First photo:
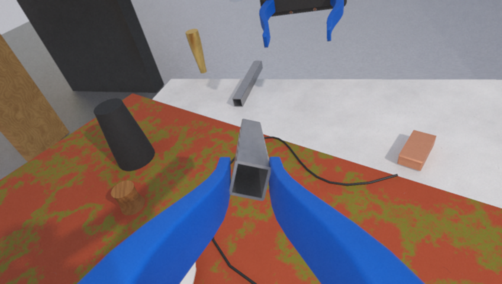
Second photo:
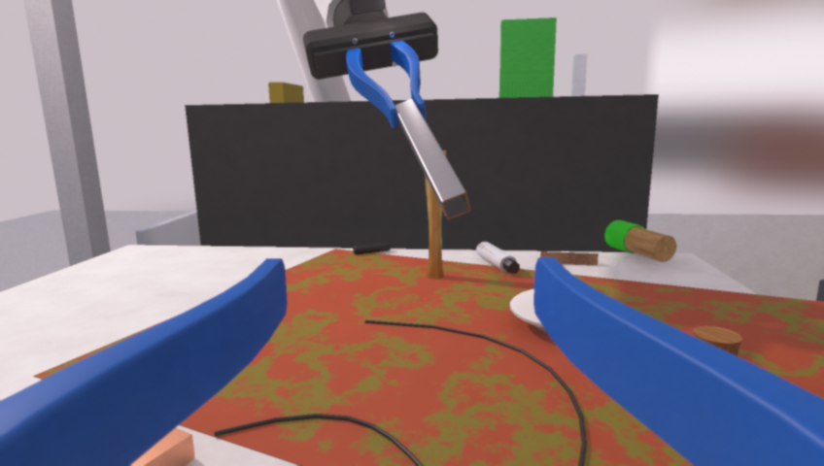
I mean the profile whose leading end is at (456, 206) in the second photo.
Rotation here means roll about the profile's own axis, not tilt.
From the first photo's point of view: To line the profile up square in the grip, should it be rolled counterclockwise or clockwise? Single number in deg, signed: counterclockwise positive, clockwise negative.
+12.0
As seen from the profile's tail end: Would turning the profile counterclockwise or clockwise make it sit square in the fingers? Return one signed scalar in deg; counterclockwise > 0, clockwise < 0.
+12.0
